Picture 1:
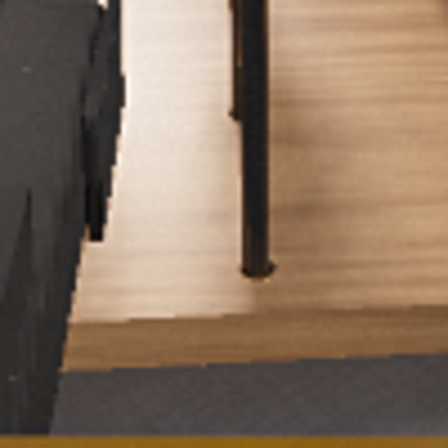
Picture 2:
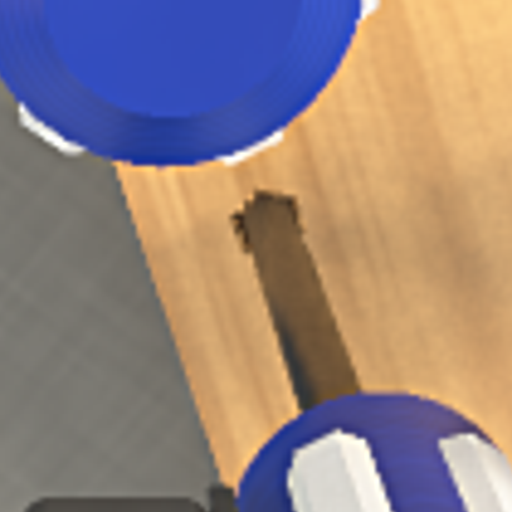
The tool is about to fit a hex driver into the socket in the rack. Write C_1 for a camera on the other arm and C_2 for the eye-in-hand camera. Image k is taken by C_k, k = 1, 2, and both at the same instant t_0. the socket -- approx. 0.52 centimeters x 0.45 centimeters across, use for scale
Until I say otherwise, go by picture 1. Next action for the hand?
Twist the hex driver 3° clockwise, as seen from its rear end. Then push it straight in.

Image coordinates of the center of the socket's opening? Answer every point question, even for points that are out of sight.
[257, 268]

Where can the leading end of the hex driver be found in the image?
[256, 267]

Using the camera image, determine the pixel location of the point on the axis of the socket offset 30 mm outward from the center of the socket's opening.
[255, 115]

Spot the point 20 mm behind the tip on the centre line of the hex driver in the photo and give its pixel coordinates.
[254, 166]

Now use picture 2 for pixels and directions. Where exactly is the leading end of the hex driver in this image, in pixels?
[269, 223]

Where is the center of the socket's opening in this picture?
[268, 225]

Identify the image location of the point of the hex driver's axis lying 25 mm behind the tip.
[305, 327]

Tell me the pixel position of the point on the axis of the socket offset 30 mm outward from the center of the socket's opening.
[306, 355]

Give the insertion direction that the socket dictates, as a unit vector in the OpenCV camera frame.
[0.00, -0.38, 0.93]

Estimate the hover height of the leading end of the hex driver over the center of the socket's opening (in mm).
0.2

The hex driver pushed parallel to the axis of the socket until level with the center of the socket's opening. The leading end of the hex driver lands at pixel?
[269, 222]

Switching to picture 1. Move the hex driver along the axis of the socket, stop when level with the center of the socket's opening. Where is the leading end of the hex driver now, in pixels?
[256, 268]
